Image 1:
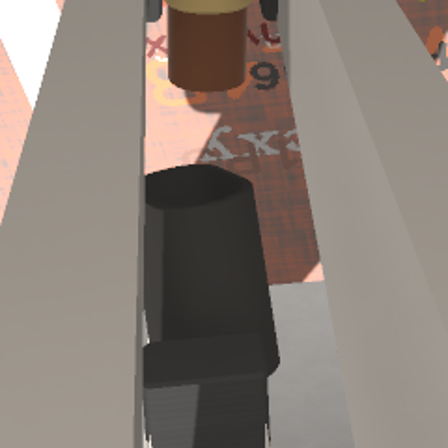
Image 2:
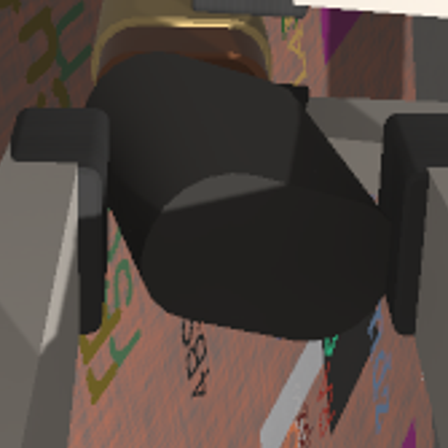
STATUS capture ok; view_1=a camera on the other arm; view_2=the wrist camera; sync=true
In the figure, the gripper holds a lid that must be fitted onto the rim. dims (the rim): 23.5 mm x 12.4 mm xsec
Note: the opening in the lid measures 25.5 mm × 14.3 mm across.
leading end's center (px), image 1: [187, 184]
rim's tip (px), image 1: [205, 61]
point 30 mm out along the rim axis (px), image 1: [203, 223]
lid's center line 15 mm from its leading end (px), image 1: [200, 273]
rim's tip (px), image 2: [183, 97]
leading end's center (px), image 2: [195, 130]
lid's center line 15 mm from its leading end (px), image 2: [233, 193]
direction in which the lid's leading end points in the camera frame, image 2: [-0.32, -0.46, 0.83]
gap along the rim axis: 2.17 cm
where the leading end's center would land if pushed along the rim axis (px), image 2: [193, 76]
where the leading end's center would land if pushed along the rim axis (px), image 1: [188, 64]

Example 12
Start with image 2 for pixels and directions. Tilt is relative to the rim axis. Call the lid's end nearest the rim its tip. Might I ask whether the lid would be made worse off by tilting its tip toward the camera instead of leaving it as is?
Yes

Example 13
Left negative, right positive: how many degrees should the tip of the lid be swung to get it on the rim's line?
15.0°

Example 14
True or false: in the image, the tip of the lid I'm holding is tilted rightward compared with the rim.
False

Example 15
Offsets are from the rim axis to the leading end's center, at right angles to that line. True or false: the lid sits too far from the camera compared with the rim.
False

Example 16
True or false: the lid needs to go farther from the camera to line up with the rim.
True

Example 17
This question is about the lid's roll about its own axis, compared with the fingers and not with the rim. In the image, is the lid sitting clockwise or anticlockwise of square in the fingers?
clockwise

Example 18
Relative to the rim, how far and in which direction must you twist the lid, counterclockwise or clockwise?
Twist it 21.0° counterclockwise.

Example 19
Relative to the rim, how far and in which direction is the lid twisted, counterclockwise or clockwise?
It's twisted 21.0° clockwise.

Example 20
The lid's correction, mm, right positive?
-1.5 mm

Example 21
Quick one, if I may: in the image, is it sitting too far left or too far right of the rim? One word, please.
right

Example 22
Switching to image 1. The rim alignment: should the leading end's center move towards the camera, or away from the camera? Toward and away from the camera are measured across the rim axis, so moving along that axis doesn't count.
away

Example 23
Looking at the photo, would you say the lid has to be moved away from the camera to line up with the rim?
Yes
